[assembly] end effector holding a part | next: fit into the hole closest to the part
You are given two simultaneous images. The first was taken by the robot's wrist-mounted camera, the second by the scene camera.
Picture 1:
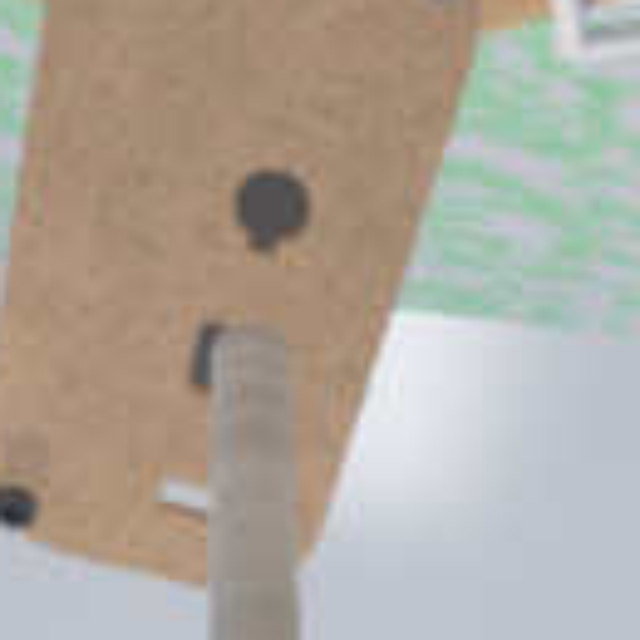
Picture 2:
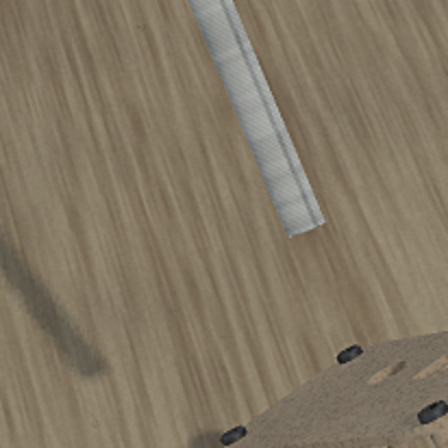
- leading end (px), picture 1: (251, 354)
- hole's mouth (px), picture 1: (272, 207)
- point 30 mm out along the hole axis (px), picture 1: (247, 349)
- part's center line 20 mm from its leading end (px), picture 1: (252, 485)
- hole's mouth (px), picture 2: (386, 372)
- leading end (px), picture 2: (305, 229)
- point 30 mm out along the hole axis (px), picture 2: (310, 238)
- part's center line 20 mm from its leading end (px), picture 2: (265, 134)
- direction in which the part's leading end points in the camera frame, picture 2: [0.39, 0.92, 0.03]
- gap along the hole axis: 32 mm
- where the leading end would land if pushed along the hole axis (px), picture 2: (385, 372)
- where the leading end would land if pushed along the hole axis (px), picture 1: (276, 202)
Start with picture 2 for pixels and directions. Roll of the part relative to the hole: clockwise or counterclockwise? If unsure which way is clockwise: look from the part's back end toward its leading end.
counterclockwise
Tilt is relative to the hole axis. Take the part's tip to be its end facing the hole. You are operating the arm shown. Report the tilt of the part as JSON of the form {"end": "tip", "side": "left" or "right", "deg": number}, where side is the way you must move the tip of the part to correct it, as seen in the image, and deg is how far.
{"end": "tip", "side": "right", "deg": 6}
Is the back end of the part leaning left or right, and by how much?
Right, 6°
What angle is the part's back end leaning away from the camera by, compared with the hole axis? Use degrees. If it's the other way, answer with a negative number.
1
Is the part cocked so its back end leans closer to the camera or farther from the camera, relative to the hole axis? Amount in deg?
1 deg farther
